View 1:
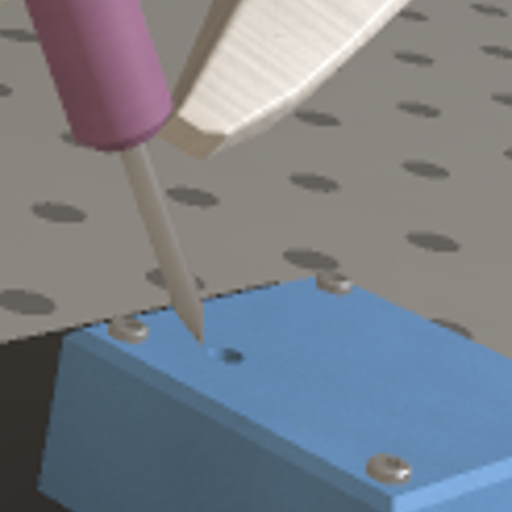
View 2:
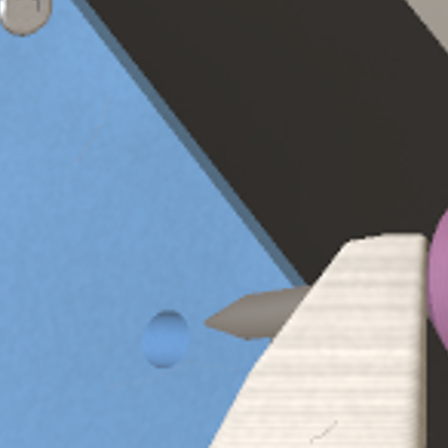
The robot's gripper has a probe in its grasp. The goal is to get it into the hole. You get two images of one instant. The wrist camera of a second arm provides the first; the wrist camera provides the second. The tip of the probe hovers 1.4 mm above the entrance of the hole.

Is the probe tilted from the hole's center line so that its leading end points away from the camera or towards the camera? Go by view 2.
Towards
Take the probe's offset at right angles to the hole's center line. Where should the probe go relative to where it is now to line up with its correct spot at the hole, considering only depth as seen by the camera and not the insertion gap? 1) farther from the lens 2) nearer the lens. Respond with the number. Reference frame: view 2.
2
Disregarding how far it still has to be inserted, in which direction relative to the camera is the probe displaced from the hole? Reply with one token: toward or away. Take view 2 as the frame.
away
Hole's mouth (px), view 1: (226, 355)
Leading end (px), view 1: (202, 344)
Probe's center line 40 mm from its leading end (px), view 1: (98, 48)
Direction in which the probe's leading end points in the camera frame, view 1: [0.31, 0.87, 0.37]
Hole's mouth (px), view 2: (166, 339)
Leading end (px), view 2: (206, 322)
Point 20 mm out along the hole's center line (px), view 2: (233, 342)
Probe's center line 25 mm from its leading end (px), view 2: (419, 293)
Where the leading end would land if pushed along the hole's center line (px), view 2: (202, 322)
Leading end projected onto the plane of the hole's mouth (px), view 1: (200, 355)
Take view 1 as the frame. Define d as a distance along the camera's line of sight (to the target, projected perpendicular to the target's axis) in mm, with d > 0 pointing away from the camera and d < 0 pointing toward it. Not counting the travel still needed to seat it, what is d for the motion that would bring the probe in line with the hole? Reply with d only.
2
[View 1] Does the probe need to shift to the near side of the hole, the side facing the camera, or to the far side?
far
